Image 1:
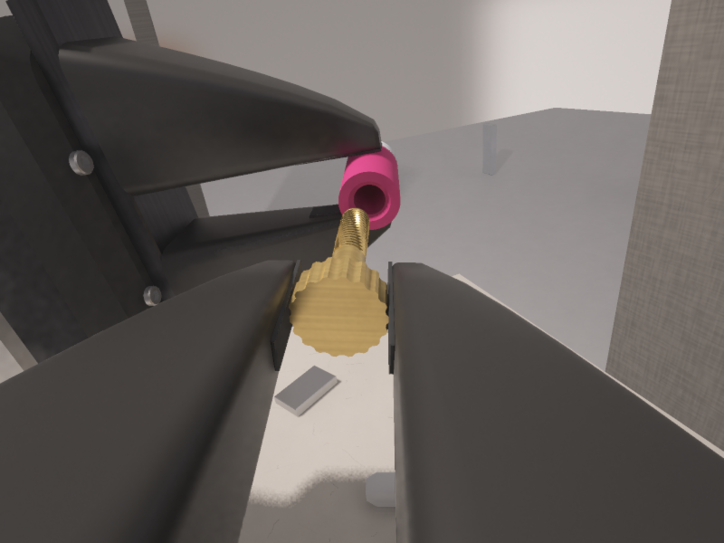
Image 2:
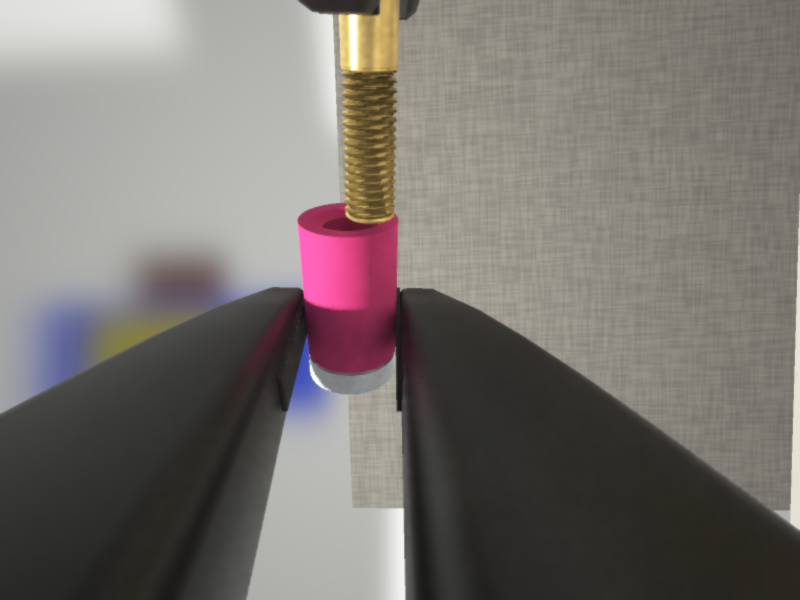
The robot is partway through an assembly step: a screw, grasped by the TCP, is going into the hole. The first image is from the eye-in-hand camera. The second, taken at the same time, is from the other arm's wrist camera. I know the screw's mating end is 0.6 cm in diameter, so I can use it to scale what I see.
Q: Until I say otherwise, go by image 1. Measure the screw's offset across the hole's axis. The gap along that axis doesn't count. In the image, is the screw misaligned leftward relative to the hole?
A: Yes
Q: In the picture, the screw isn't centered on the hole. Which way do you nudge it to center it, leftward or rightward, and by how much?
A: Rightward, 2.4 mm
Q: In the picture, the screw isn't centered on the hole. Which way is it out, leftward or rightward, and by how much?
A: Leftward, 2.4 mm
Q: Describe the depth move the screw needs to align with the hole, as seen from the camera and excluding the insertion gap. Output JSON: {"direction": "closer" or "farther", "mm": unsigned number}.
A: {"direction": "closer", "mm": 3.7}
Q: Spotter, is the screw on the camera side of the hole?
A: No
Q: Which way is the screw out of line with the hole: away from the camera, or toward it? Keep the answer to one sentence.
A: It is out of line away from the camera.
